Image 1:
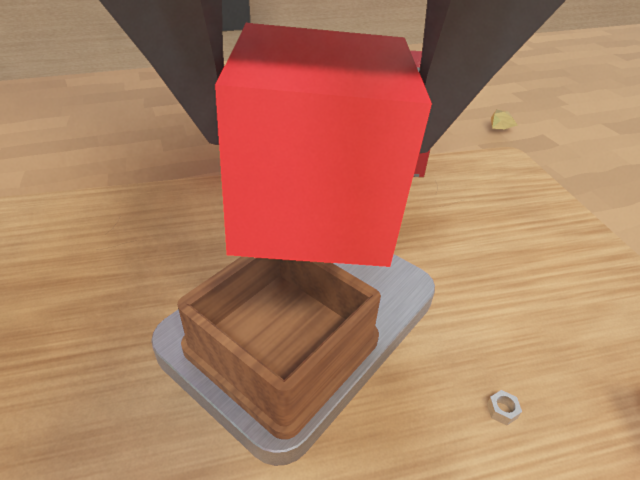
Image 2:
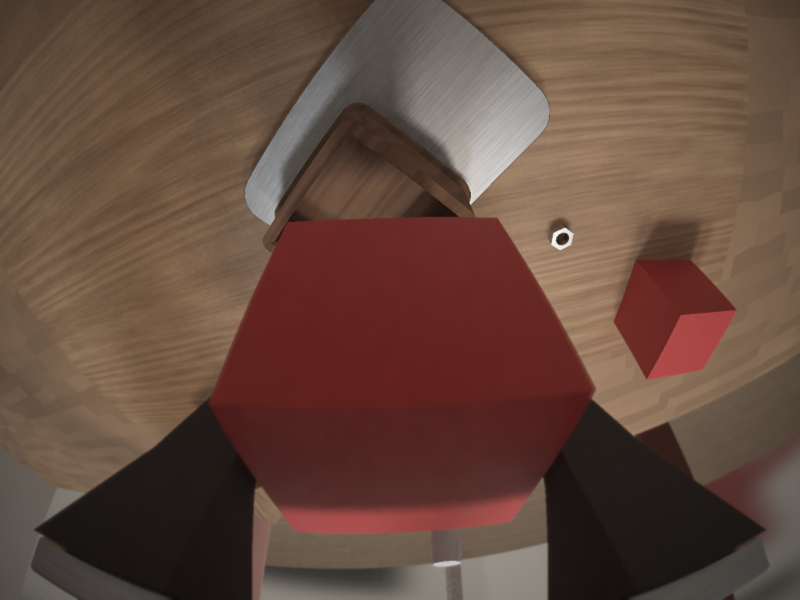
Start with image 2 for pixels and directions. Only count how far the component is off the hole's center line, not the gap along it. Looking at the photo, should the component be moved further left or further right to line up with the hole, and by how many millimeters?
Further left, 9.1 mm
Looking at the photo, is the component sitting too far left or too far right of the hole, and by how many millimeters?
Too far right, 9.1 mm
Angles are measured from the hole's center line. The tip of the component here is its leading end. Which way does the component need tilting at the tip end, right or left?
Right
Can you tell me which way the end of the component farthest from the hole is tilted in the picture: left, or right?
Right
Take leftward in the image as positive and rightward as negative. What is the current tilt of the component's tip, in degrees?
2°
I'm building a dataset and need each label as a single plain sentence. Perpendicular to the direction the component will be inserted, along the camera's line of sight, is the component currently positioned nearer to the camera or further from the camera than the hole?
It is positioned nearer to the camera.
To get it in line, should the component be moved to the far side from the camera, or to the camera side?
To the far side from the camera, 1.8 mm.
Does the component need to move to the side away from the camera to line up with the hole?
Yes
